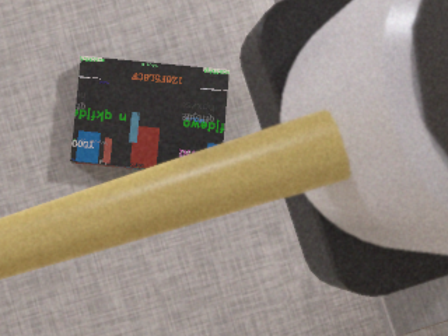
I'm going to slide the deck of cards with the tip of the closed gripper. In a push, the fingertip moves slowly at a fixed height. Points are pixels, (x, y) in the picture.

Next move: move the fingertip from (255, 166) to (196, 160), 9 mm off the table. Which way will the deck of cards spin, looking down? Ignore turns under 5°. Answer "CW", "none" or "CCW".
CW
